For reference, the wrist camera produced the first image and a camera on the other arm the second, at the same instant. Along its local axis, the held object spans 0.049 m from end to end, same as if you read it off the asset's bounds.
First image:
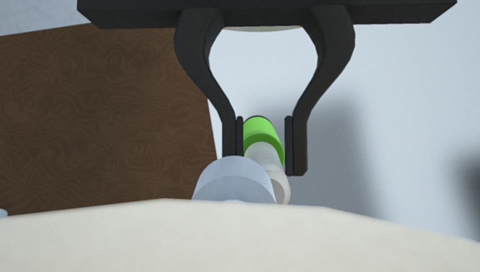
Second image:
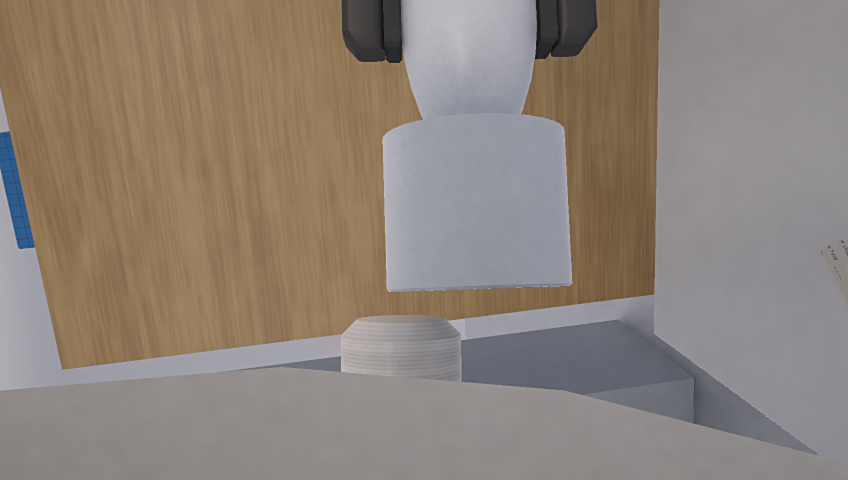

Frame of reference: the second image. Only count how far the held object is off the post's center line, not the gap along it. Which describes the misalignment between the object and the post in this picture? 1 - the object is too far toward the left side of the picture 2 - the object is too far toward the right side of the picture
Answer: 2
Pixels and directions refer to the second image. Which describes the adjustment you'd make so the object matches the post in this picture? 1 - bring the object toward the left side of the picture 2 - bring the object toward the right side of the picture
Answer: 1
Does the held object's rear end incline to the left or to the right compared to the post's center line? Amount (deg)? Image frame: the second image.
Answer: 1 deg left
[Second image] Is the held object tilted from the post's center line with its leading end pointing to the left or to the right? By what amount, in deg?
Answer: 1 deg right
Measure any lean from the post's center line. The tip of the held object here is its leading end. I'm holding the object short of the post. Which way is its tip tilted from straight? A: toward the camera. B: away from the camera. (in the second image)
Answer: A
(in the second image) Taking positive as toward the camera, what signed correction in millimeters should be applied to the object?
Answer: -2 mm
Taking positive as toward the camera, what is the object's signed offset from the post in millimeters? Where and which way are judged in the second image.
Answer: +2 mm
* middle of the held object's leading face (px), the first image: [234, 192]
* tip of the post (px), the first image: [266, 195]
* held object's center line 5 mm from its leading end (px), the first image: [234, 198]
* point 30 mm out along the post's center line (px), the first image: [272, 237]
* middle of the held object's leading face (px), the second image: [478, 288]
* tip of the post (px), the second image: [400, 318]
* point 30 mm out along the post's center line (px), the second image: [398, 82]
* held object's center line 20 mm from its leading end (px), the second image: [472, 128]
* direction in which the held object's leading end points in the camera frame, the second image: [0.03, 1.00, -0.08]
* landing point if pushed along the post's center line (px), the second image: [479, 319]
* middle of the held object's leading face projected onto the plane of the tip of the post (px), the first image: [234, 188]
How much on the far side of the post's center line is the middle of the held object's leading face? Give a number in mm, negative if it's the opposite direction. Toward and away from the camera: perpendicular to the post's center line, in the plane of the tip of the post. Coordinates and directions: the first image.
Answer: -2
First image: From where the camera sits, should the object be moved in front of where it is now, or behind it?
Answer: behind
